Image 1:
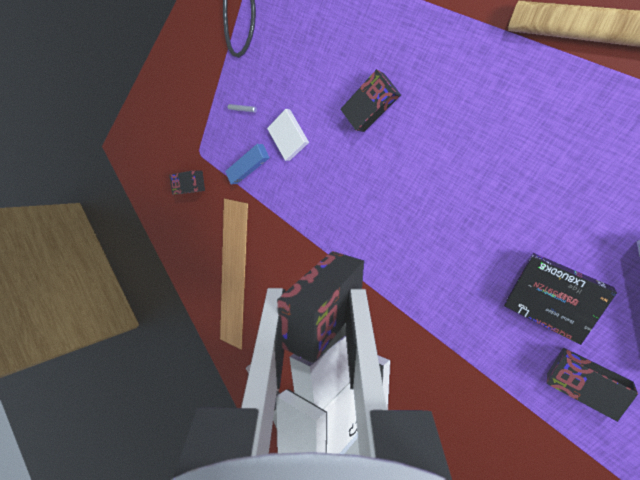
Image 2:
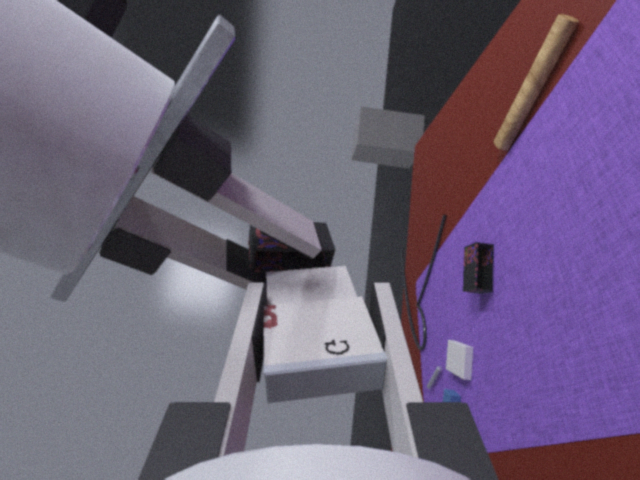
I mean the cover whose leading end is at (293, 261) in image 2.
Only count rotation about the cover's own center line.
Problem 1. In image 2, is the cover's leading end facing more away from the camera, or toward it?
toward
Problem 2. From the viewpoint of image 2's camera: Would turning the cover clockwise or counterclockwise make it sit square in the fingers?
clockwise
